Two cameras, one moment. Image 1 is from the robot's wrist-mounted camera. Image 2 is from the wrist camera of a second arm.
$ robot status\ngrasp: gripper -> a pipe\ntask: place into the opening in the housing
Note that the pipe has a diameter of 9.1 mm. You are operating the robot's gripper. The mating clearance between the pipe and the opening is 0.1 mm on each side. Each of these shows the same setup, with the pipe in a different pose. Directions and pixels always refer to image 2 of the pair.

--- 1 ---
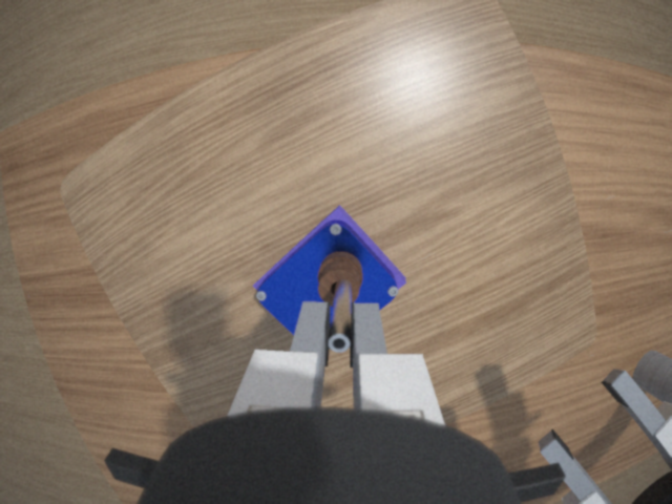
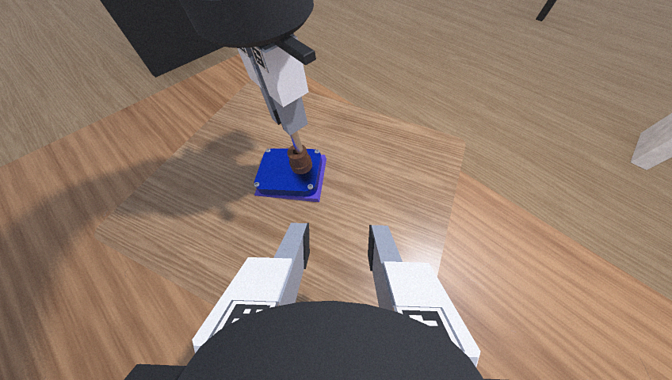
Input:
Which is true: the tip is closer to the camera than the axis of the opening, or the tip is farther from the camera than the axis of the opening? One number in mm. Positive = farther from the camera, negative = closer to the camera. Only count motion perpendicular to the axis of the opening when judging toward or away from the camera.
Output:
-1.8
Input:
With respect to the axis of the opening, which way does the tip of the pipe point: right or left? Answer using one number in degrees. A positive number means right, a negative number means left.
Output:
0.2

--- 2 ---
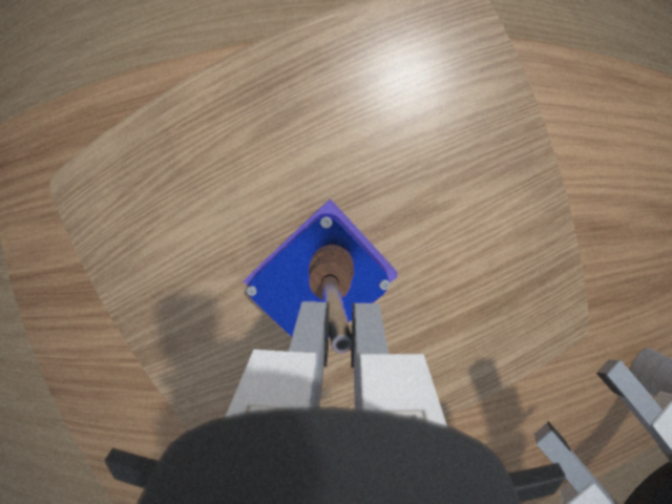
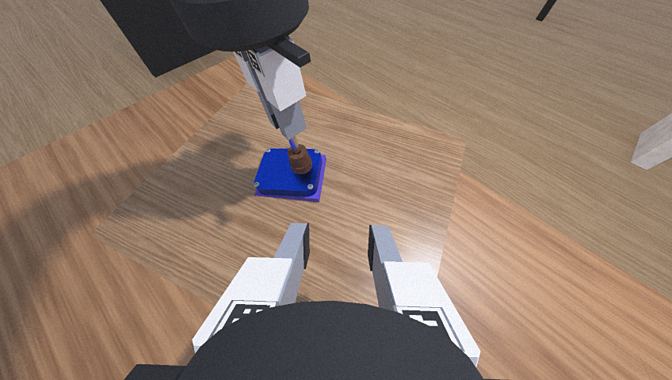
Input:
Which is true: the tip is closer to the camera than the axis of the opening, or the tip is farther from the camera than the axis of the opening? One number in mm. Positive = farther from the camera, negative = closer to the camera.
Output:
0.0
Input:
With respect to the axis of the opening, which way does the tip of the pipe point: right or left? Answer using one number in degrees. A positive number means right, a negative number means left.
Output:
-0.1

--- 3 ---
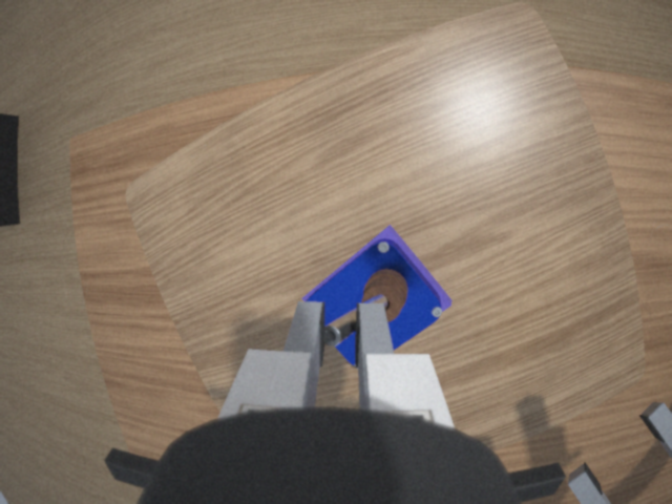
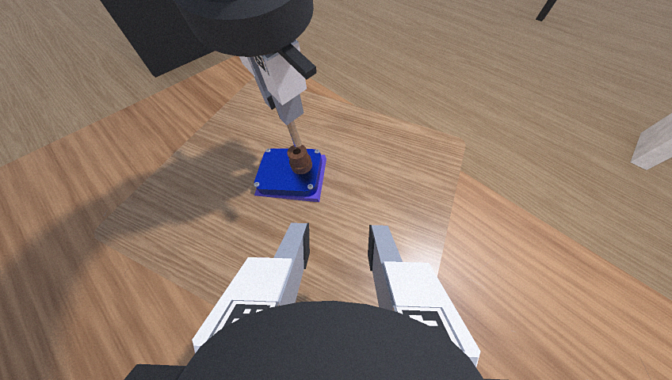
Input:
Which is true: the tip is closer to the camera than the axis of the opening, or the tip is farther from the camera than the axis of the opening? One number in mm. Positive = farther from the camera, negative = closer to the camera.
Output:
1.7
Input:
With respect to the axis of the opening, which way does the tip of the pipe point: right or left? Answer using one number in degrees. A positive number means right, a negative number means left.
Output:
0.4

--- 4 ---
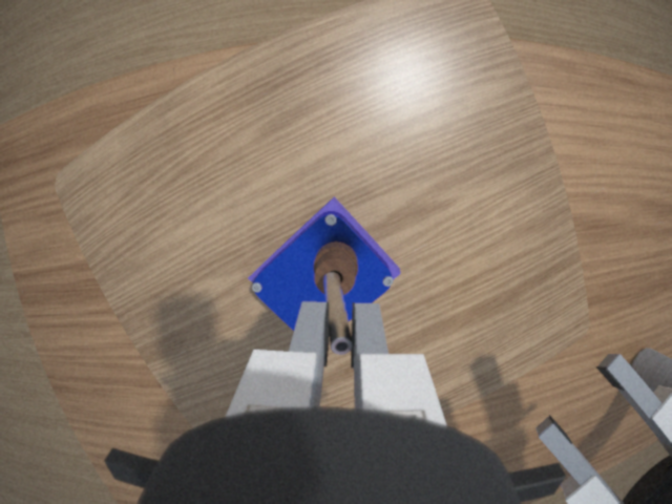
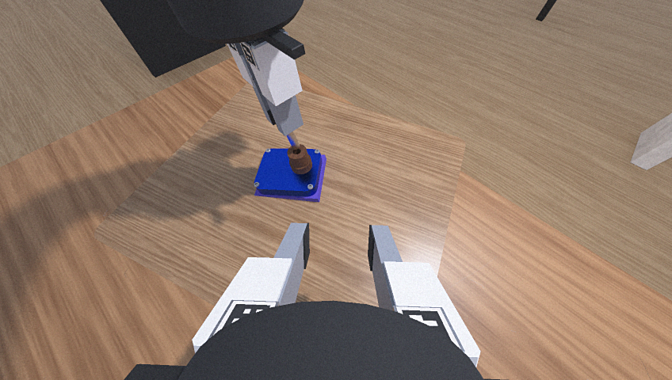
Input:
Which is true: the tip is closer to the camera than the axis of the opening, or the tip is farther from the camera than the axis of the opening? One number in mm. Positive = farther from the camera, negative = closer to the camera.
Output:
2.0
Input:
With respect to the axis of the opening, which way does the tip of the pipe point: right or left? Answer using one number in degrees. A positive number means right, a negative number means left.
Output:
3.6

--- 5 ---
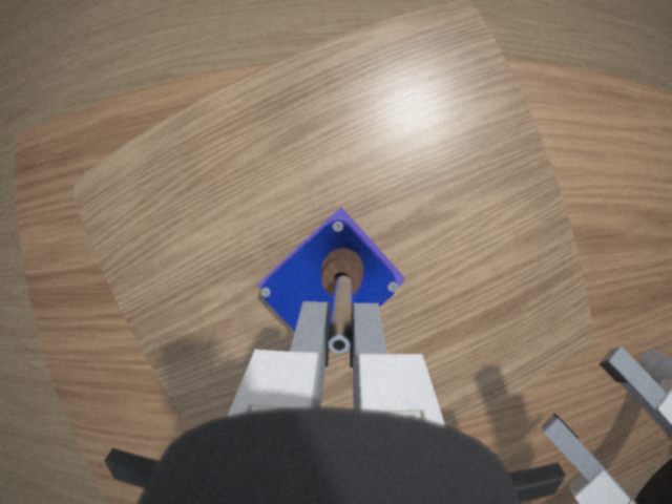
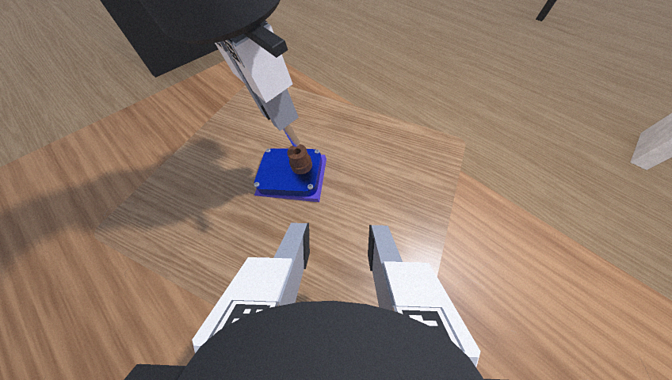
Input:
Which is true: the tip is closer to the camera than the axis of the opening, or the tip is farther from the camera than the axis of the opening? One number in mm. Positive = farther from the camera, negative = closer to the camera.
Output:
-1.2
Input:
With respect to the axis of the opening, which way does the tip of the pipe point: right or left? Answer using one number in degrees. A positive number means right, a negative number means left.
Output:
8.0
